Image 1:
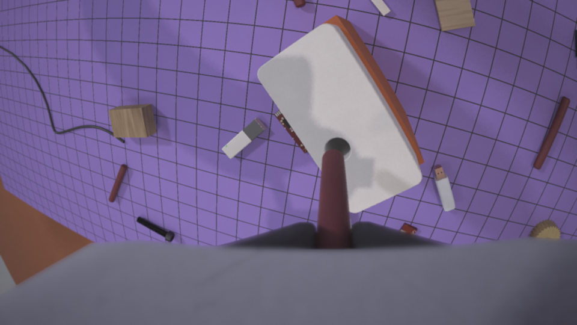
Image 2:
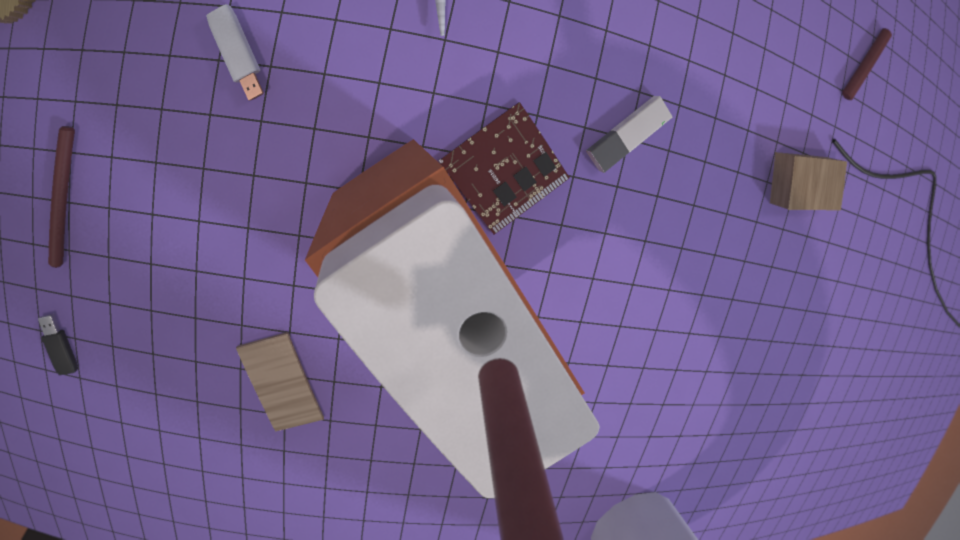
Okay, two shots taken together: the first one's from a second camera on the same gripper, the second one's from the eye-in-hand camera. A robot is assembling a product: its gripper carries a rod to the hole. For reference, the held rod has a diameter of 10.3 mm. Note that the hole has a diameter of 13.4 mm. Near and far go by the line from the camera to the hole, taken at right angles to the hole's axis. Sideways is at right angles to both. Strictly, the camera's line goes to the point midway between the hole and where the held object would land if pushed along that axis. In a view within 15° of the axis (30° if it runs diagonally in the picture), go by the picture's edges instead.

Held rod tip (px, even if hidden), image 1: (333, 158)
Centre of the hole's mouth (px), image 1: (337, 150)
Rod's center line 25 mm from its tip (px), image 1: (333, 182)
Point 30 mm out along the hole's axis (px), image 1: (330, 175)
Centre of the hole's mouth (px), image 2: (482, 334)
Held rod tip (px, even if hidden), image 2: (497, 372)
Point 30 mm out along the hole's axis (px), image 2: (508, 389)
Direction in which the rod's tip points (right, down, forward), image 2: [-0.08, -0.33, 0.94]
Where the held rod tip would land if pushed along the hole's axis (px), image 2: (483, 342)
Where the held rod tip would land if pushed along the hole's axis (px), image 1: (337, 145)
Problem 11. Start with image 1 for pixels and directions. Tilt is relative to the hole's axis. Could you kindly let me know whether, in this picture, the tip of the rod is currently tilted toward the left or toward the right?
The tip is tilted toward the left.
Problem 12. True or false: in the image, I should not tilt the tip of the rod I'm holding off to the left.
True
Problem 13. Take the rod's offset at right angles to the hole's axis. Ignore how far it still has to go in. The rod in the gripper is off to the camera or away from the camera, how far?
To the camera, 2.5 mm.
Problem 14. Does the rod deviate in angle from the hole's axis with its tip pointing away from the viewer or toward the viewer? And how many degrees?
3 degrees away
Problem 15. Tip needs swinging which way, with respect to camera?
Toward the camera.
